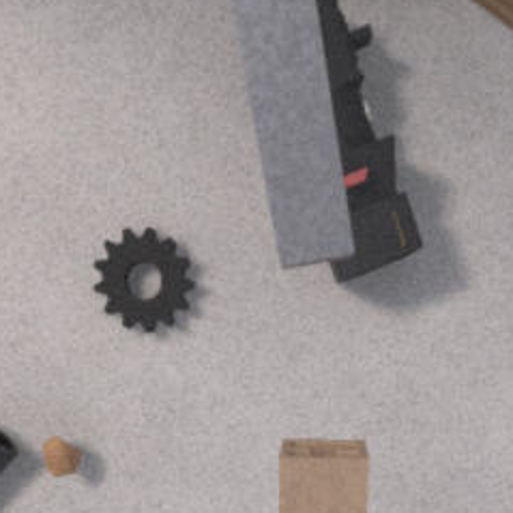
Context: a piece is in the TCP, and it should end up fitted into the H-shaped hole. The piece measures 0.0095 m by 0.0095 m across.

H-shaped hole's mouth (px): [323, 448]
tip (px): [318, 262]
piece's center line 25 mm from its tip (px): [281, 43]
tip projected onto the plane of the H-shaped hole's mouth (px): [316, 460]

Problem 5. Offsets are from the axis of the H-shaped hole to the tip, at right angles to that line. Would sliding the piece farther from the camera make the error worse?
No

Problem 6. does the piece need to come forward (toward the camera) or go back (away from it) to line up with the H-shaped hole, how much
back, 8.3 mm
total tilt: 11.0 degrees
